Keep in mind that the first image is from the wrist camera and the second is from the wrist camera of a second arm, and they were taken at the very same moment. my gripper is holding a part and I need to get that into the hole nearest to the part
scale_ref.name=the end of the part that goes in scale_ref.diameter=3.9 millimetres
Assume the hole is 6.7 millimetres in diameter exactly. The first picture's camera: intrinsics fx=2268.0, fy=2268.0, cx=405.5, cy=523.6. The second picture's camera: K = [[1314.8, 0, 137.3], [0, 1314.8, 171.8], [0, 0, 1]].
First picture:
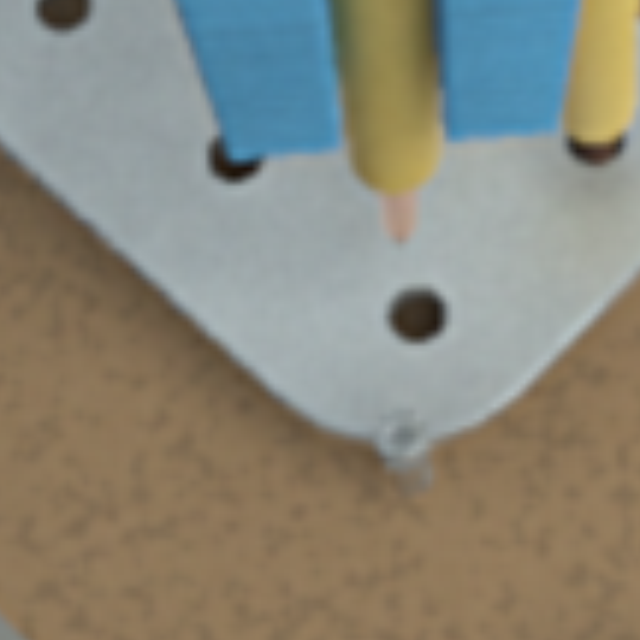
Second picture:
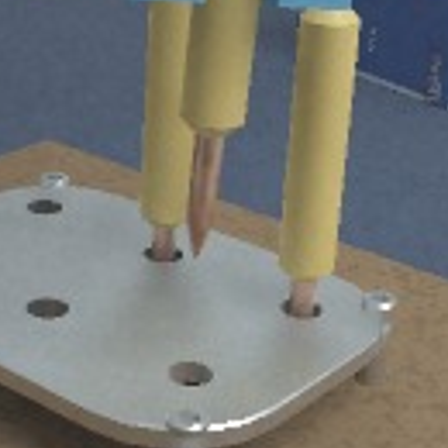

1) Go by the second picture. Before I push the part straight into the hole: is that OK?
Not yet. Swing the part's tail end 3° left, pivoting on its tip. Then push it straight in.
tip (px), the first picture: (401, 243)
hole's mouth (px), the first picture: (417, 314)
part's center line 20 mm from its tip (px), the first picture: (394, 153)
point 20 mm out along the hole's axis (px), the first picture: (401, 240)
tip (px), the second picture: (195, 258)
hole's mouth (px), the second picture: (190, 373)
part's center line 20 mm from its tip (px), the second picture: (211, 120)
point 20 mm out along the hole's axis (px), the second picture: (198, 245)
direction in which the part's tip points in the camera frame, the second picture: [-0.09, 0.93, 0.35]
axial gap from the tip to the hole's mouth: 17.7 mm
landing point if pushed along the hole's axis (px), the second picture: (188, 371)
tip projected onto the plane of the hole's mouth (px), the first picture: (415, 309)
